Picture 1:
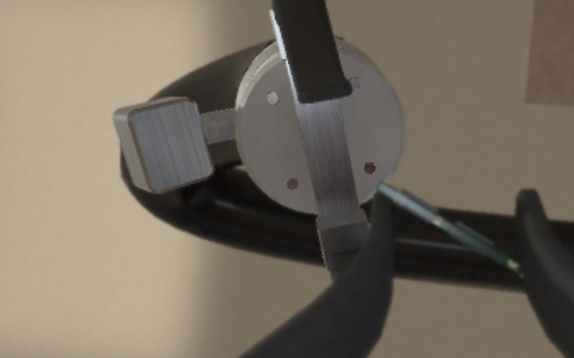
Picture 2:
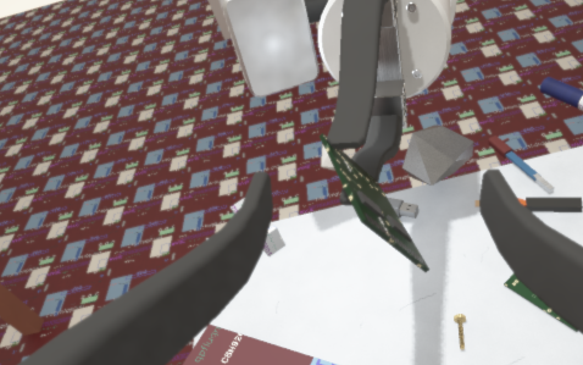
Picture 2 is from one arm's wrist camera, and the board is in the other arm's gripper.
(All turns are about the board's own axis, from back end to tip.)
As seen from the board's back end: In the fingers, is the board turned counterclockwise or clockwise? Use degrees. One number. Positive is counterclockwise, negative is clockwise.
-32

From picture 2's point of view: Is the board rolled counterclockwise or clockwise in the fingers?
counterclockwise

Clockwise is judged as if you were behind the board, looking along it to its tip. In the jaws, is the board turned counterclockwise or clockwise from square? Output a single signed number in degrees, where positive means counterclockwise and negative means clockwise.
-32

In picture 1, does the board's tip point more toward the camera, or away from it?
away
